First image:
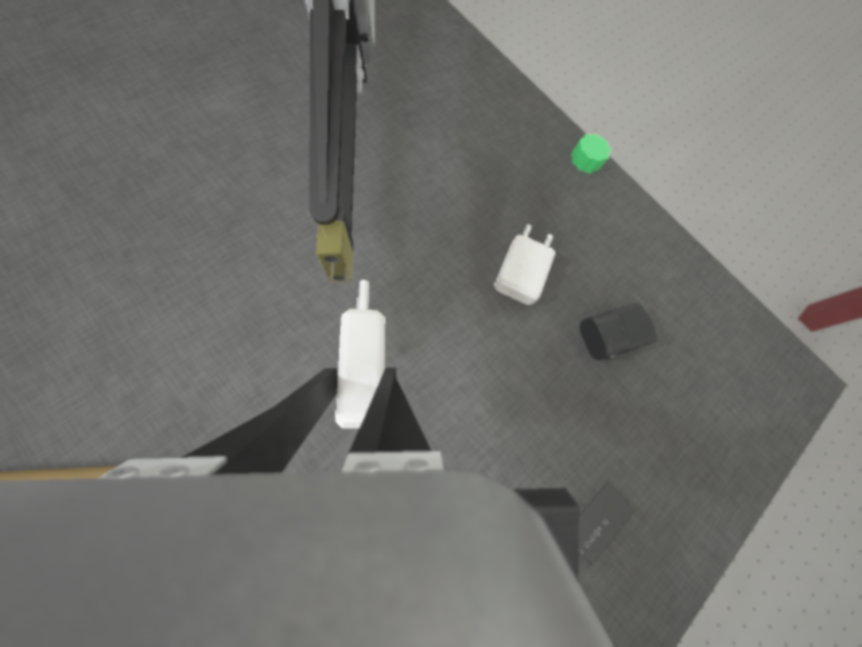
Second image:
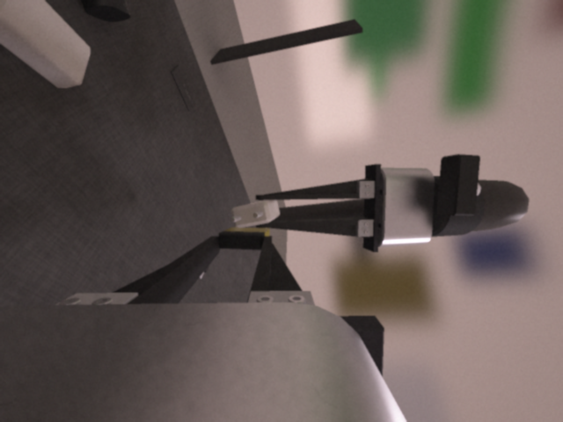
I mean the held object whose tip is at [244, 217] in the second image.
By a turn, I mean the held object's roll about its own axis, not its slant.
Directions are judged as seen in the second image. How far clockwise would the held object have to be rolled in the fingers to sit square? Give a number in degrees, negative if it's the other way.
12

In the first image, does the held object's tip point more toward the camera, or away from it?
Away

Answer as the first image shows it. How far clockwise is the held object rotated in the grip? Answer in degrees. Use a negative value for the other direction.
12

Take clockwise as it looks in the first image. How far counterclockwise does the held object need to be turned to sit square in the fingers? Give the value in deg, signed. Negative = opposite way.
12

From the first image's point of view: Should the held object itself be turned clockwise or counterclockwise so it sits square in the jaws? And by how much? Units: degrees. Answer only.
Counterclockwise, 12°
